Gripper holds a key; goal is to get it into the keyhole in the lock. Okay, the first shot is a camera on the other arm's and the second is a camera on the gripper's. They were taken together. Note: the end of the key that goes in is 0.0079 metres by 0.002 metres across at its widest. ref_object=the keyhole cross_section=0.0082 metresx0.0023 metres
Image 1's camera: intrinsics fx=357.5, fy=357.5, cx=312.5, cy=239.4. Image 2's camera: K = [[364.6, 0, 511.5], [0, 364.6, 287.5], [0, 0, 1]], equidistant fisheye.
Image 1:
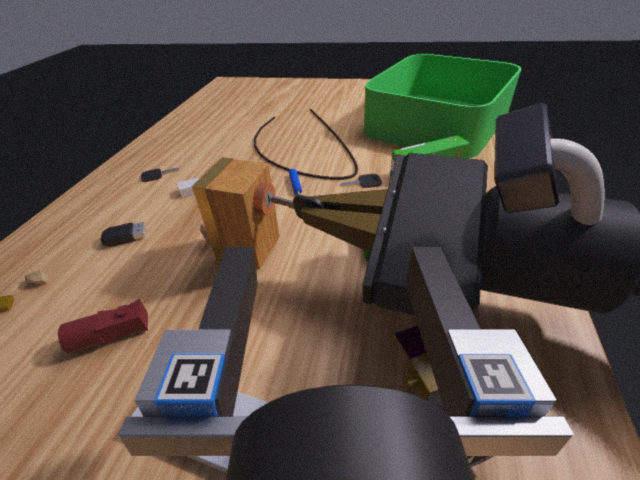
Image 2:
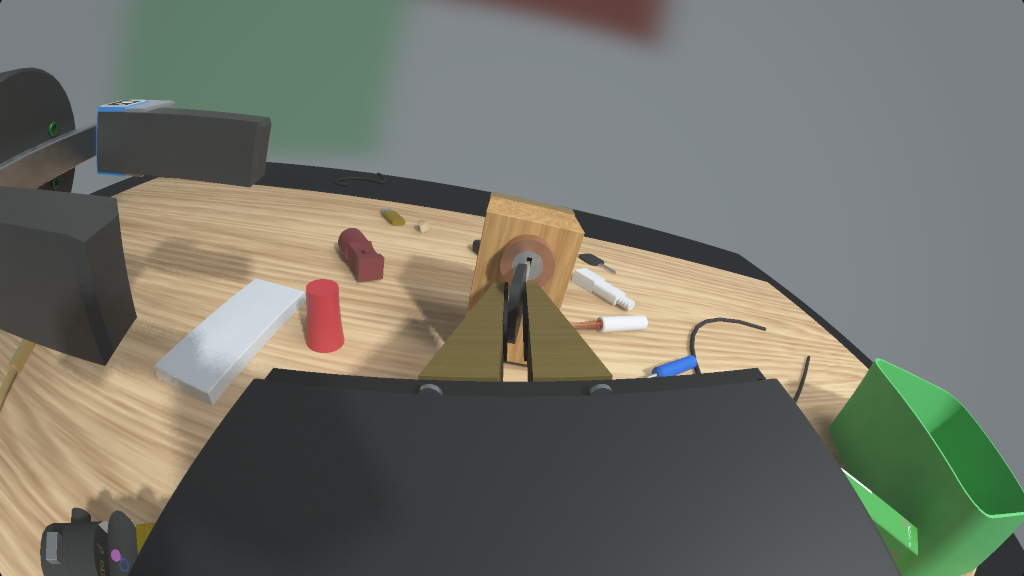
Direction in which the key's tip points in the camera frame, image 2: [0.15, -0.42, 0.90]
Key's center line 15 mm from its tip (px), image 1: [287, 203]
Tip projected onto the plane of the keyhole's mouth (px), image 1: [268, 199]
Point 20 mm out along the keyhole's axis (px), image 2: [529, 285]
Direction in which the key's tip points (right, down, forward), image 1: [-0.89, -0.26, 0.37]
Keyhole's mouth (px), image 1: [268, 199]
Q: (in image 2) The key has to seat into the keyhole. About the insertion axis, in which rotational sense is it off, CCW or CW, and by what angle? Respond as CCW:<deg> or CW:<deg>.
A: CCW:8
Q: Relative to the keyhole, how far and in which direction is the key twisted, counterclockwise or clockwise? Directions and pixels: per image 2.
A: It's twisted 8° counterclockwise.
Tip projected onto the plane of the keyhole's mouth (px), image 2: [527, 265]
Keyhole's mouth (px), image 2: [527, 265]
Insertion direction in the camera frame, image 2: [0.01, -0.44, 0.90]
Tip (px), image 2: [527, 267]
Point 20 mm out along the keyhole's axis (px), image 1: [292, 202]
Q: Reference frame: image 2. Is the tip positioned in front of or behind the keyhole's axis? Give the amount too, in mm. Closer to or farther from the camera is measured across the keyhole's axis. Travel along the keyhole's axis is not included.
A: 0.0 mm
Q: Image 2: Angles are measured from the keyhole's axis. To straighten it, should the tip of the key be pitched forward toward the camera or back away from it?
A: The tip should be pitched forward toward the camera.
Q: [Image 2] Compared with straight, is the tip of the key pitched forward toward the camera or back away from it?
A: The tip is pitched back away from the camera.
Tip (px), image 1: [270, 199]
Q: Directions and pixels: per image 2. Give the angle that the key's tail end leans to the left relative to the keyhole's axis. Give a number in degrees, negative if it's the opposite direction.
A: 8
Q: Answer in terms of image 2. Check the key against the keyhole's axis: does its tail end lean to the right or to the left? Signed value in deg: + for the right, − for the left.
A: -8
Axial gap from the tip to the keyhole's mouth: 1.7 mm
